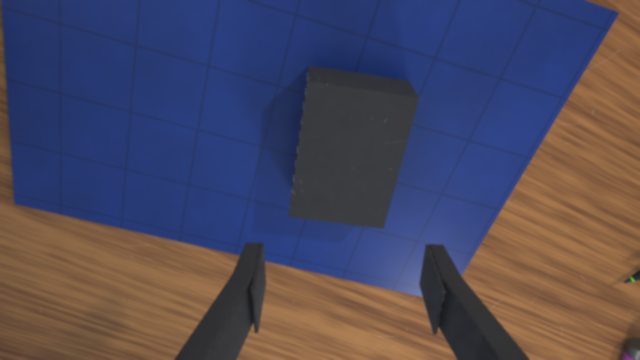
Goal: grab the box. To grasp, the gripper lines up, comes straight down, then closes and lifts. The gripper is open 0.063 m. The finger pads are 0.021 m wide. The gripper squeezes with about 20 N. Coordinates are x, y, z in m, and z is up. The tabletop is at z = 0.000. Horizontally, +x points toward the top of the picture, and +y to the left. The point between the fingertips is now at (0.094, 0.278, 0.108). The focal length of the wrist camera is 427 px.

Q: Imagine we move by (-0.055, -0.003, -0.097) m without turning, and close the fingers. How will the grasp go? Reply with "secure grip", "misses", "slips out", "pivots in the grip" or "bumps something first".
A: misses

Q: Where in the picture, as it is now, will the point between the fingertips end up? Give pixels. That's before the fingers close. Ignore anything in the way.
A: (339, 231)

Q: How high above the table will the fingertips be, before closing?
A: 0.011 m
